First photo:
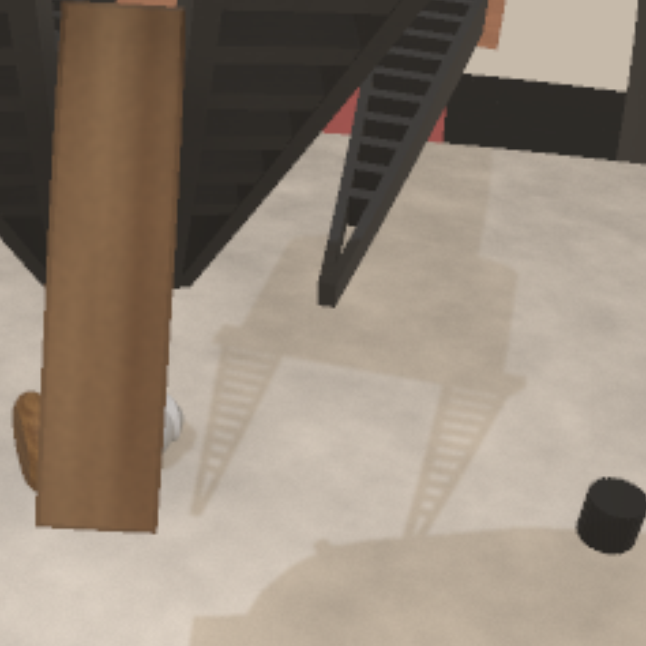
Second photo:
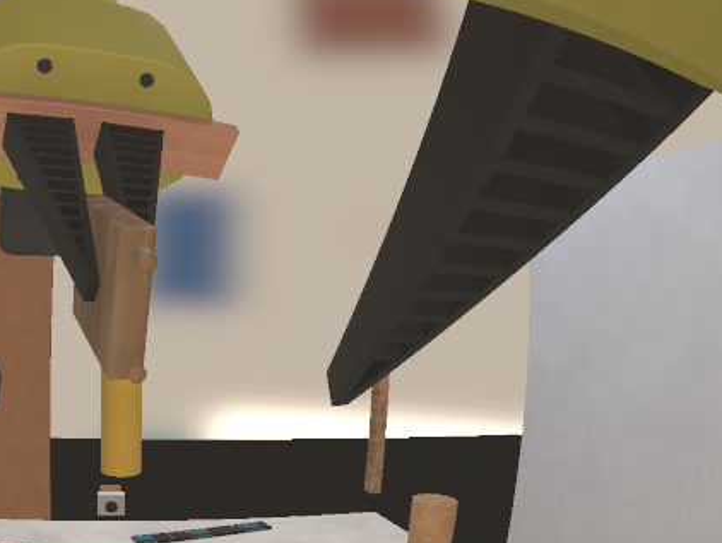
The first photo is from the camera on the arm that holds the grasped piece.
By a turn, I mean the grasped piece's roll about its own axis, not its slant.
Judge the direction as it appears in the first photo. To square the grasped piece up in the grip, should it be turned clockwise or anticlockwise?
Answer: Anticlockwise

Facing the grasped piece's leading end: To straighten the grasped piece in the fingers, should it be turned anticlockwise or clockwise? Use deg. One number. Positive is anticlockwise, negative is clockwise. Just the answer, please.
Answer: -4

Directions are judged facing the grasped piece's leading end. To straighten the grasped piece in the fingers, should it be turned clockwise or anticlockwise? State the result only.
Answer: Clockwise

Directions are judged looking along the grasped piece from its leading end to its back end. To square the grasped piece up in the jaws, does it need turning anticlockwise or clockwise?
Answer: Clockwise

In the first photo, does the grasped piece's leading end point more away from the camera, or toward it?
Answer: Away
